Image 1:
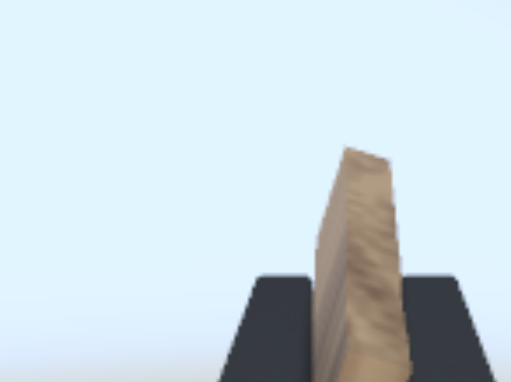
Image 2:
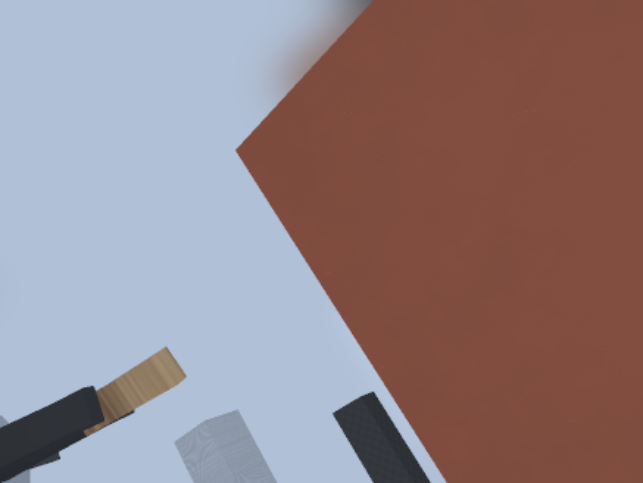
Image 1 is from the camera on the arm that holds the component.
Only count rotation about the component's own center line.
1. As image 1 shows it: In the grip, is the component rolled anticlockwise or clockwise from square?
Clockwise
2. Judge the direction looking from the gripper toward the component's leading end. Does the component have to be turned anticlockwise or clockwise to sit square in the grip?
Anticlockwise
